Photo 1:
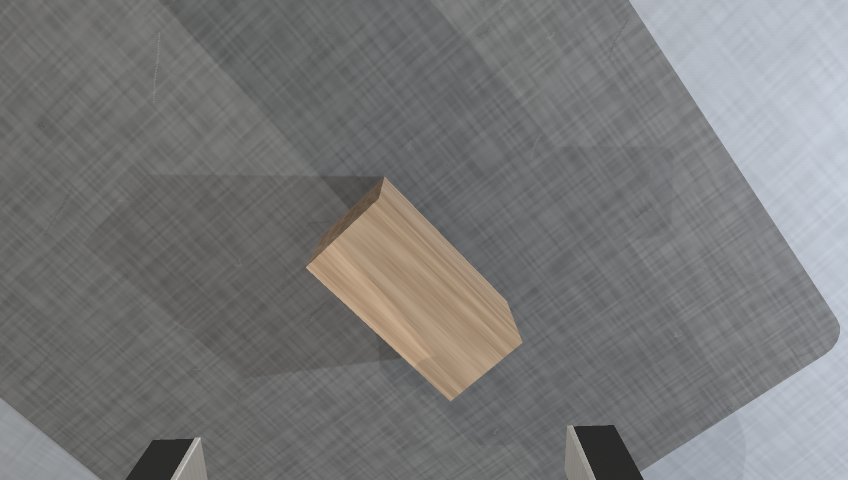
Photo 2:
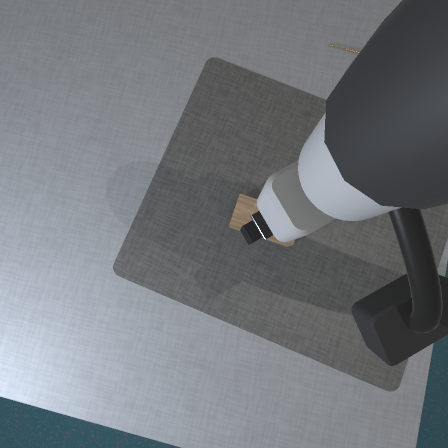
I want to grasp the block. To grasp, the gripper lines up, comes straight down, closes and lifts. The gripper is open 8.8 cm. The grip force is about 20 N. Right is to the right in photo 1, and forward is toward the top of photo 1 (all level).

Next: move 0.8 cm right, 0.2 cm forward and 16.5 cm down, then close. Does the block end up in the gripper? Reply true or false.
false

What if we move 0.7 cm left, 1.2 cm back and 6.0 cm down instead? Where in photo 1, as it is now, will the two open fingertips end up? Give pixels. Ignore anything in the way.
(250, 371) and (500, 363)

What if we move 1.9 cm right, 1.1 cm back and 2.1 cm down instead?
(301, 442) and (609, 432)

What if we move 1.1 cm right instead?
(251, 458) and (611, 446)

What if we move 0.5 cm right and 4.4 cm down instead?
(270, 364) and (546, 356)

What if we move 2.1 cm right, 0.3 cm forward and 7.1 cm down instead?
(331, 318) and (574, 311)
